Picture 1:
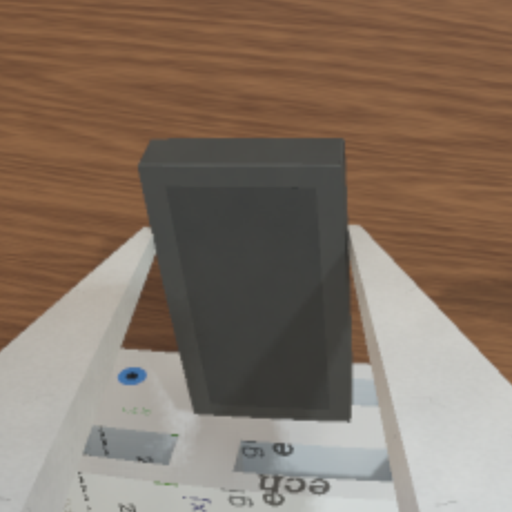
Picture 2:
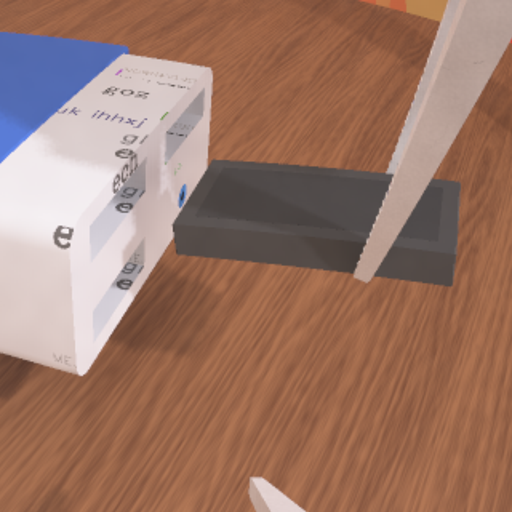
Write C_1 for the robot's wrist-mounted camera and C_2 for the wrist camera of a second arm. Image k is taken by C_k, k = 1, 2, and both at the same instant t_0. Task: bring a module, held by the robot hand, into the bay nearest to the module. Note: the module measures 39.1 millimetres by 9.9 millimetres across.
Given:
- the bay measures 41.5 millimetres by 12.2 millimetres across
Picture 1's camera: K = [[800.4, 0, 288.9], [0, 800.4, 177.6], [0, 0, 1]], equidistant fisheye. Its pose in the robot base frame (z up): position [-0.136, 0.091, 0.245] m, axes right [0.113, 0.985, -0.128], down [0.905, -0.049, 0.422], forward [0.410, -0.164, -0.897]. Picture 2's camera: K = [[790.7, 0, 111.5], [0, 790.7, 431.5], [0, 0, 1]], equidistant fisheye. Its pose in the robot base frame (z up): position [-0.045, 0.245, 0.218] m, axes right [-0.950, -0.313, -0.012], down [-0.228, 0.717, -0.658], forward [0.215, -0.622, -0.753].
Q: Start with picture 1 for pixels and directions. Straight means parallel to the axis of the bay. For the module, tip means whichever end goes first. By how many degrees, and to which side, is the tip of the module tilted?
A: 3° to the right

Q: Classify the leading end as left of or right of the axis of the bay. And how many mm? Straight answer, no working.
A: left, 9.8 mm

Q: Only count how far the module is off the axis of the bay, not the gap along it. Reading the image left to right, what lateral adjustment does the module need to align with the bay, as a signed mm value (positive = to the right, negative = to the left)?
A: +9.8 mm

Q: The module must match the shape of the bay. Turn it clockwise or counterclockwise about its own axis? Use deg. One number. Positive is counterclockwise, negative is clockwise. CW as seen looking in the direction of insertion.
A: 0

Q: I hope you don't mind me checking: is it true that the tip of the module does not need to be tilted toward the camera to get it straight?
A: No

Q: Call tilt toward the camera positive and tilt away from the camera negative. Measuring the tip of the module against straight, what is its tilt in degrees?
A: -9°

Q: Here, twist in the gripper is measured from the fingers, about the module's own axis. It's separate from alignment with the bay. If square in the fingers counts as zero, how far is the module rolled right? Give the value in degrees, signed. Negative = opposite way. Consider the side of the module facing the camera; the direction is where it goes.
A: -7

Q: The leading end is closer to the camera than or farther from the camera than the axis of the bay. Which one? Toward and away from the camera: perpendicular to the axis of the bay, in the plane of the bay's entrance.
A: farther

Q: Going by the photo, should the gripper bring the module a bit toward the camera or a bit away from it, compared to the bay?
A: A bit toward the camera, 1.4 mm.
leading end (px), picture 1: (273, 404)
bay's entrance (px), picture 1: (314, 461)
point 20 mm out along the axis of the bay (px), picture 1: (313, 405)
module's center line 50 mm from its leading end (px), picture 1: (253, 251)
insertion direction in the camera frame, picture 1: [0.03, 0.91, 0.42]
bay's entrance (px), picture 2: (119, 207)
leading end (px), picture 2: (194, 204)
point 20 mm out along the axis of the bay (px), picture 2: (185, 222)
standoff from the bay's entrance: 19.4 mm
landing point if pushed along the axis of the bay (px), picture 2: (132, 190)
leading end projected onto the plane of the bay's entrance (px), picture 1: (277, 458)
